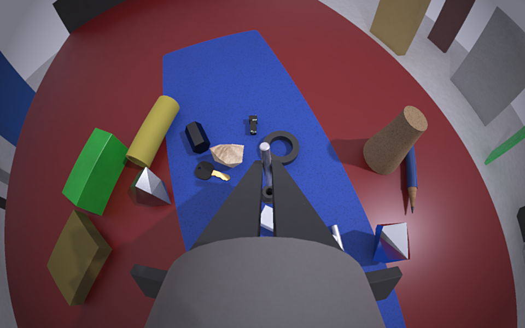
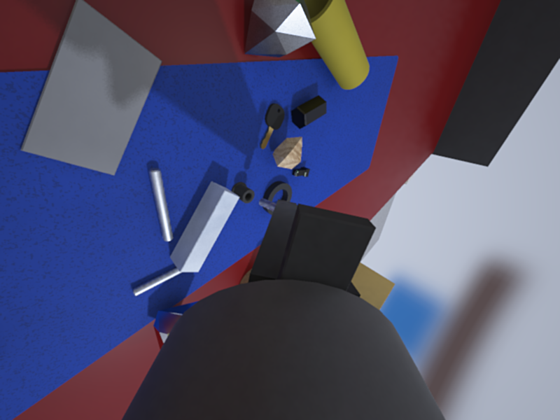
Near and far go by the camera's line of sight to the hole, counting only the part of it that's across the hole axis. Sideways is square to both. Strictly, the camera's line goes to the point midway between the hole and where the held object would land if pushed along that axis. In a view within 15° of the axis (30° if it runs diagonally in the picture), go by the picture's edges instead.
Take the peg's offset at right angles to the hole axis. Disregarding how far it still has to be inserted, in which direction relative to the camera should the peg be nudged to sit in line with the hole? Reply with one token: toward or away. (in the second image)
toward
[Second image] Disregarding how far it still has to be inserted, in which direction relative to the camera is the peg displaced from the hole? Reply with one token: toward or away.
away
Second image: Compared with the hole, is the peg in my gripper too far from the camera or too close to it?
It's too far from the camera.
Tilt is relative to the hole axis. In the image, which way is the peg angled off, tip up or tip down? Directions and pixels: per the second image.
Tip down
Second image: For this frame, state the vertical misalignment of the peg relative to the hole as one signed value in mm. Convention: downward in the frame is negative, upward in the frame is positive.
+2.5 mm
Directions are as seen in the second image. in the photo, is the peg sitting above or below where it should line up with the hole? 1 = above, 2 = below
1
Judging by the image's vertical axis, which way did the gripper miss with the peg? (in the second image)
Up
